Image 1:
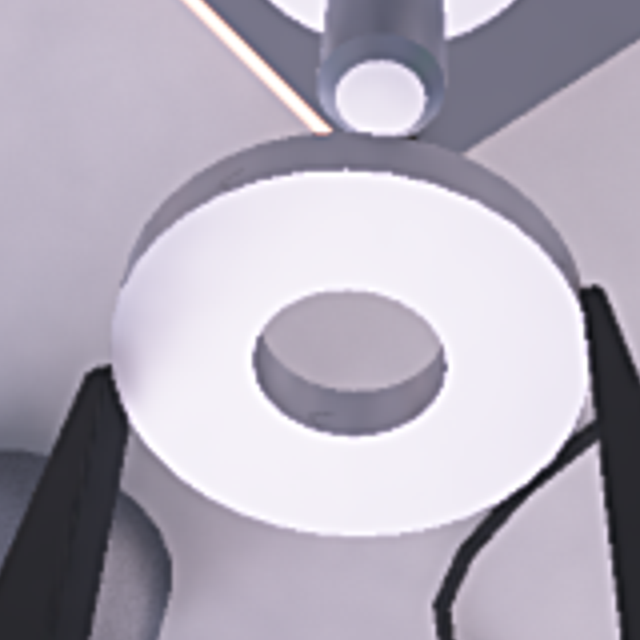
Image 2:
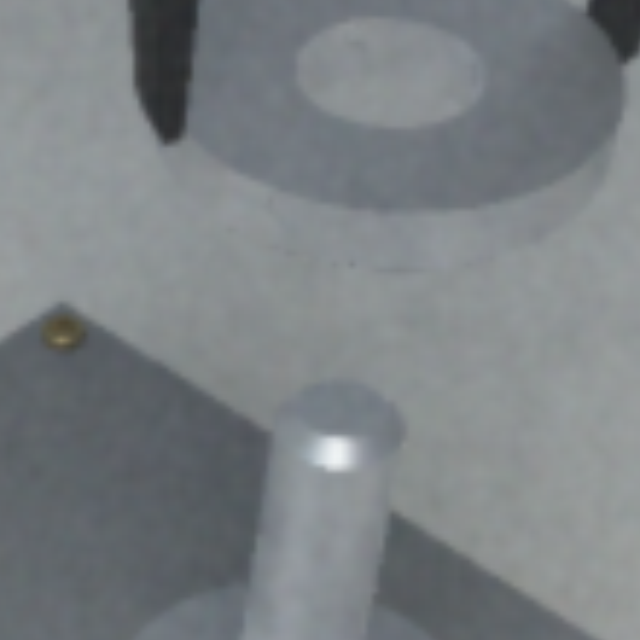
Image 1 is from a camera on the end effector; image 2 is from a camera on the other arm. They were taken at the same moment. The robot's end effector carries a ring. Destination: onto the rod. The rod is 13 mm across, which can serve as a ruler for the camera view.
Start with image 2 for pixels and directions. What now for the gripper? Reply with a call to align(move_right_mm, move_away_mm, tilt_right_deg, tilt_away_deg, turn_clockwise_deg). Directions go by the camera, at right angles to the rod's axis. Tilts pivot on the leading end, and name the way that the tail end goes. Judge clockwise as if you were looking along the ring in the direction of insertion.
align(1.0, 1.8, 1, 0, 0)
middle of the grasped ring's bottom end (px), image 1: (353, 319)
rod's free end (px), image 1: (380, 98)
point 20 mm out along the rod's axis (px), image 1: (374, 221)
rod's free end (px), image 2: (342, 409)
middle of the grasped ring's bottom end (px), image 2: (380, 130)
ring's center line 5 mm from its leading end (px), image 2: (388, 78)
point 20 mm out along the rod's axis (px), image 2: (373, 234)
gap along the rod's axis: 31.7 mm
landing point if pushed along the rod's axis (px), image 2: (331, 419)
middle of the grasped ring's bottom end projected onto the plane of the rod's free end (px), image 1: (366, 110)
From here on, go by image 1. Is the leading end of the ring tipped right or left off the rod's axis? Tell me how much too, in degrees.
1 degree right
